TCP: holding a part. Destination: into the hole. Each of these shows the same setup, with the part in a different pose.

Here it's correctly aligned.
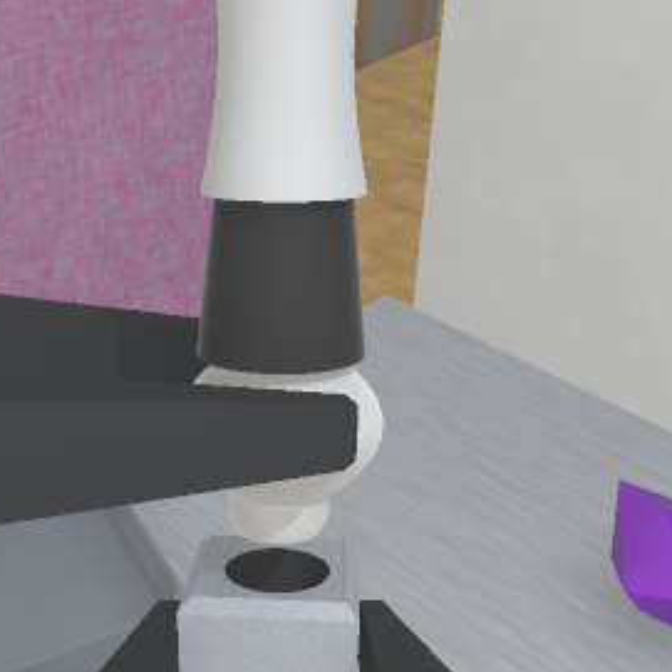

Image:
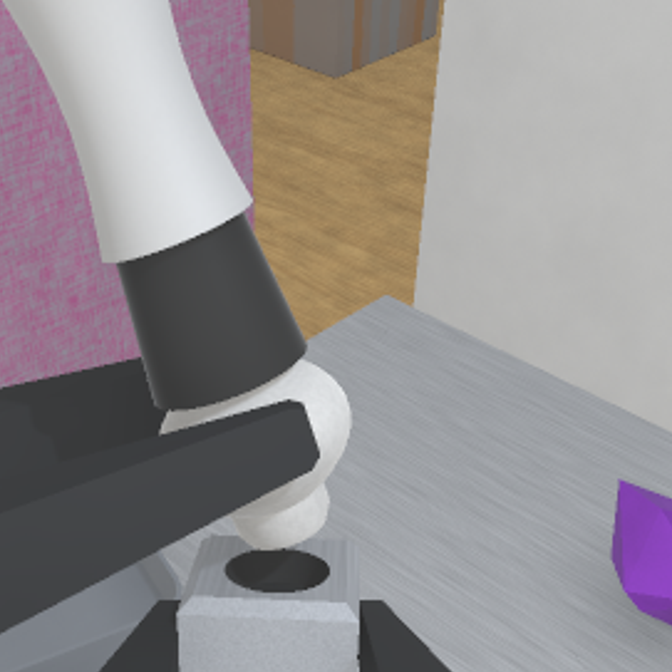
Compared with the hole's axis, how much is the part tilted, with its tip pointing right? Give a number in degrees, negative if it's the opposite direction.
20

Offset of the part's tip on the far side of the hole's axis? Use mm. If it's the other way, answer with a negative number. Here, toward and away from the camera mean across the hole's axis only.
4

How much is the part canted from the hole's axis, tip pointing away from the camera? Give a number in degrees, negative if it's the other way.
4

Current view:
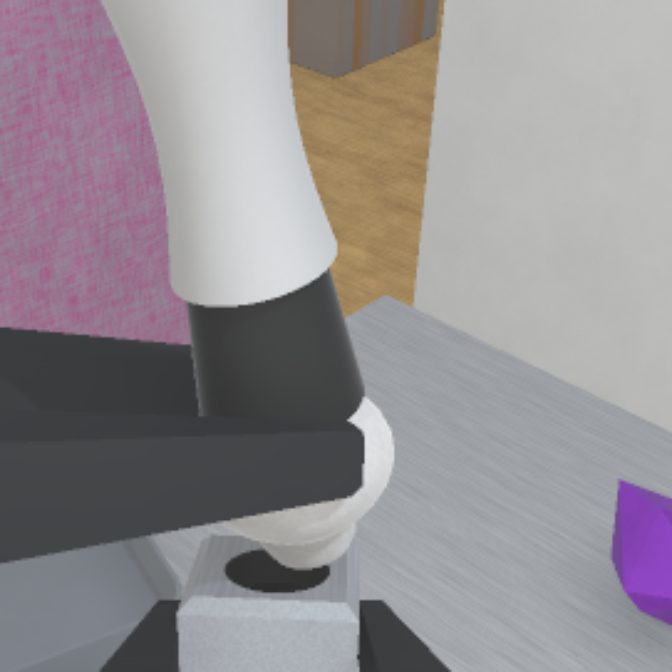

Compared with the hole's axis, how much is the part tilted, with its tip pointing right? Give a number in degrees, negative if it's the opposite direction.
11

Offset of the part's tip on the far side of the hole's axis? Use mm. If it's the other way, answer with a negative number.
5

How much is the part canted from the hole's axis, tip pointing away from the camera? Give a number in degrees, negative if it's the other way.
17

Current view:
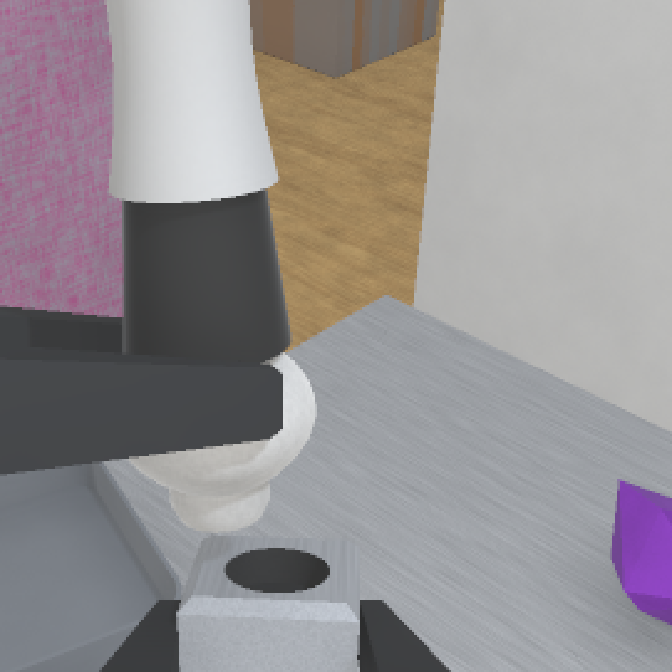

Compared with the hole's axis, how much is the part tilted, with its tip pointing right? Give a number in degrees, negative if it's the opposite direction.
4

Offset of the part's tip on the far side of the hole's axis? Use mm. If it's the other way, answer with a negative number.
2

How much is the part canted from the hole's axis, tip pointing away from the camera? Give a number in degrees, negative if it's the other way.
6

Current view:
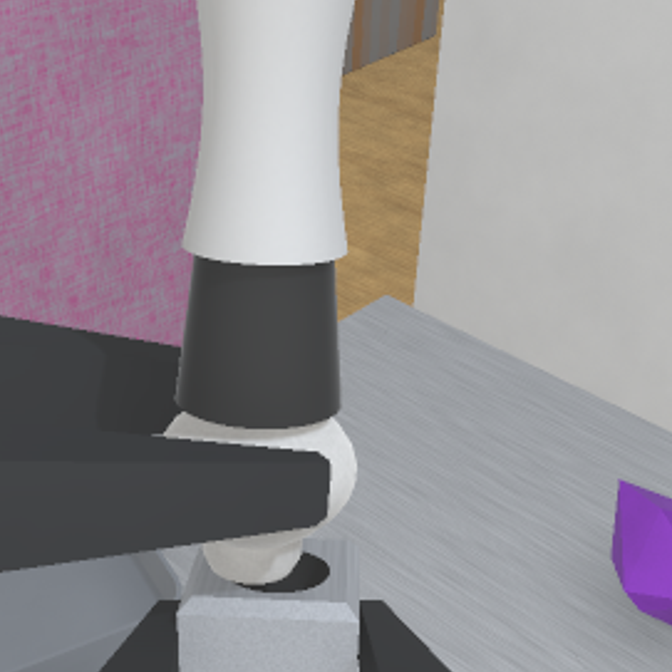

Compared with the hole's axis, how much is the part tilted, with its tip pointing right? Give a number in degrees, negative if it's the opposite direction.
-2

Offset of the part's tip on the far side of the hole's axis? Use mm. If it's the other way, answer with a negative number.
0

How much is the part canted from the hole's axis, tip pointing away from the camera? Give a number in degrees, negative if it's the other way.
3
